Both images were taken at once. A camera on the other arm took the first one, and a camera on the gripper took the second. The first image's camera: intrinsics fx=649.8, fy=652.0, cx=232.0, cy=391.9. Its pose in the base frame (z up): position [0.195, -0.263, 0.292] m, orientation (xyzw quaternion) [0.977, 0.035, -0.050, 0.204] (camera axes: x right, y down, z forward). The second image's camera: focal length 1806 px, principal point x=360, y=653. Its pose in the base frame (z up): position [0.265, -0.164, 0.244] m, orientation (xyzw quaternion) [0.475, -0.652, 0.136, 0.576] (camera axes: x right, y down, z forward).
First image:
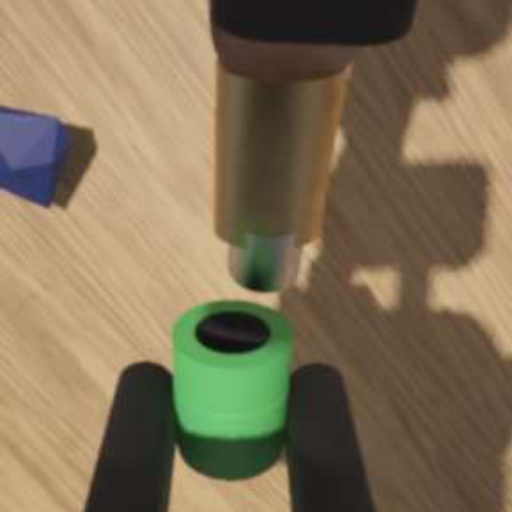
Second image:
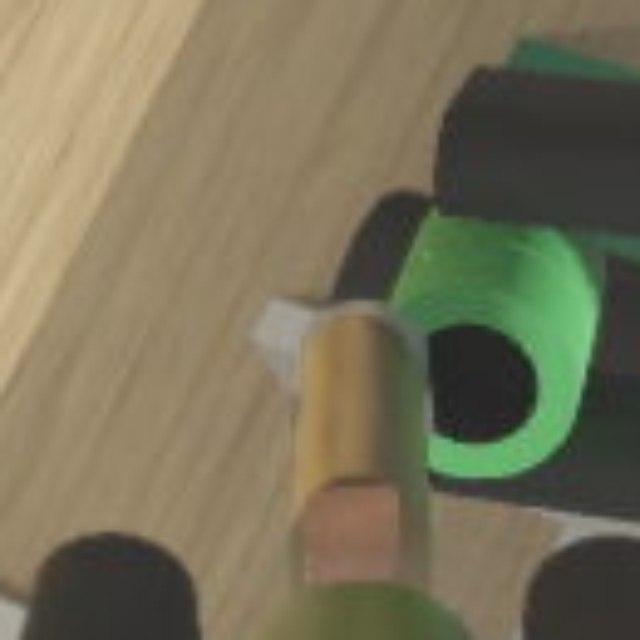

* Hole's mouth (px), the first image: x=232, y=331
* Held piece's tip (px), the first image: x=263, y=270
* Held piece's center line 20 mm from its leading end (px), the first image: x=273, y=154
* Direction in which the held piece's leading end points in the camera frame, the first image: [-0.03, 0.63, 0.78]
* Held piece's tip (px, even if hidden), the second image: x=362, y=360
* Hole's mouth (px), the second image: x=471, y=385
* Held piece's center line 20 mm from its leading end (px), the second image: x=361, y=483
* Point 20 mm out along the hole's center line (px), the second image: x=431, y=507
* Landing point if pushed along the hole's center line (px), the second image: x=376, y=327
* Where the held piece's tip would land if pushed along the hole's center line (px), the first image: x=261, y=303
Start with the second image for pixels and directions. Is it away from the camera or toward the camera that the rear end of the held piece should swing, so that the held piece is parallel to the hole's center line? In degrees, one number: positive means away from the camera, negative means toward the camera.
4
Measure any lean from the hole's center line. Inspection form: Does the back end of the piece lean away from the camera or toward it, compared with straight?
The back end leans 4° toward the camera.
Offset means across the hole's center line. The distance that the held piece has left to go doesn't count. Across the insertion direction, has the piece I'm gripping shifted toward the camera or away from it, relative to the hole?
It has shifted toward the camera.
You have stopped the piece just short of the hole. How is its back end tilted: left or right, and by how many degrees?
Right, 11°
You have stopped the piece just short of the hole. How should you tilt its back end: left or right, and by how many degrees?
Left, 11°
